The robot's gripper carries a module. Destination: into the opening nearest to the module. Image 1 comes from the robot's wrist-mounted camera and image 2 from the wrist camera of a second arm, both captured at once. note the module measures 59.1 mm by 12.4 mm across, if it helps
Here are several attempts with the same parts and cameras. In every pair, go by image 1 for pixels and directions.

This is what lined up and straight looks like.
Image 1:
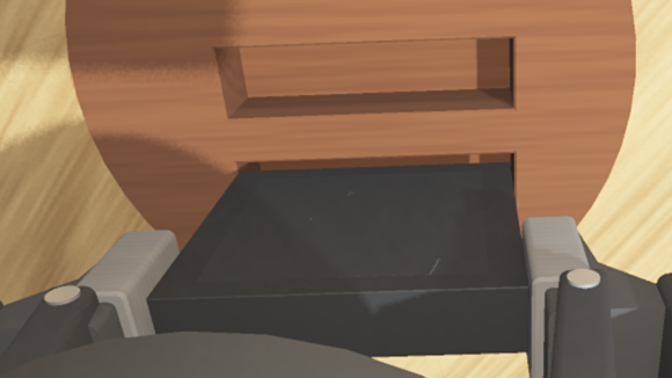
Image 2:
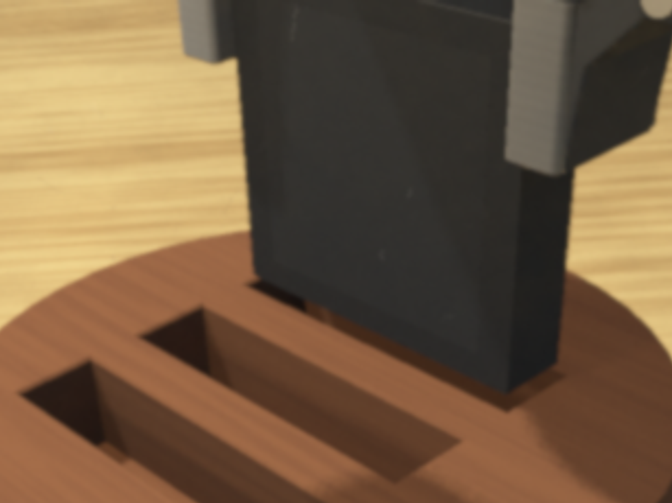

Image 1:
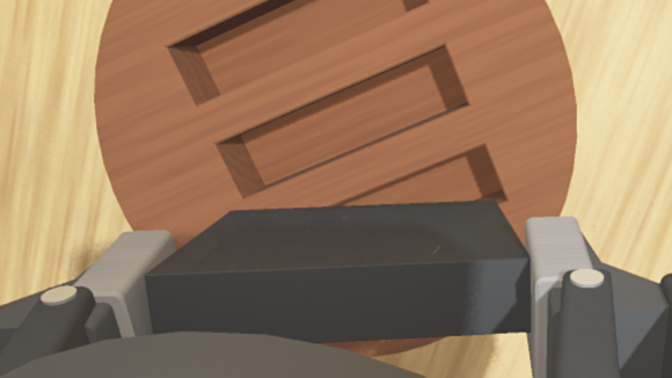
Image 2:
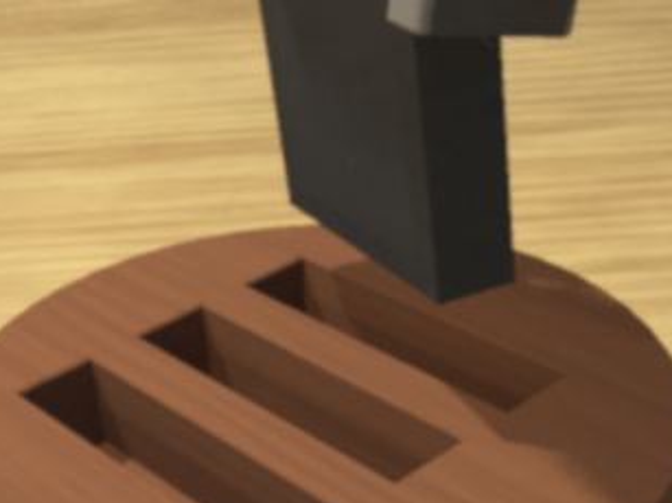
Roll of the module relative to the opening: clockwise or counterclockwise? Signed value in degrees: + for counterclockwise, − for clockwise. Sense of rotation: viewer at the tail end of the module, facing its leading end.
-21
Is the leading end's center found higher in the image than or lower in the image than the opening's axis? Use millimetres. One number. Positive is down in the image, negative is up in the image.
-1
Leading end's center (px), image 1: [366, 231]
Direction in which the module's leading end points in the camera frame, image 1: [-0.07, -0.26, 0.96]
